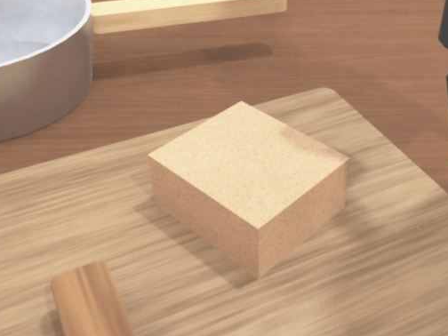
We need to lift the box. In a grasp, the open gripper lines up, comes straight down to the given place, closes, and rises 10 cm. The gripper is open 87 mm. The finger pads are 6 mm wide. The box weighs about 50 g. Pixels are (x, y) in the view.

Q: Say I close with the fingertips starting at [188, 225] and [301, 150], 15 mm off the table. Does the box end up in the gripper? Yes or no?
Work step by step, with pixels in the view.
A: Way in: clear.
The fingers overlap it by 20 mm from their tips.
Width at the pads: 70 mm
Once gripped, the pads press on it head-on.
Weight: about 50 g
Center of mass: [249, 181], 1 mm horizontally from the middle of where it's gripped
The pads can hold that.
Answer: Yes
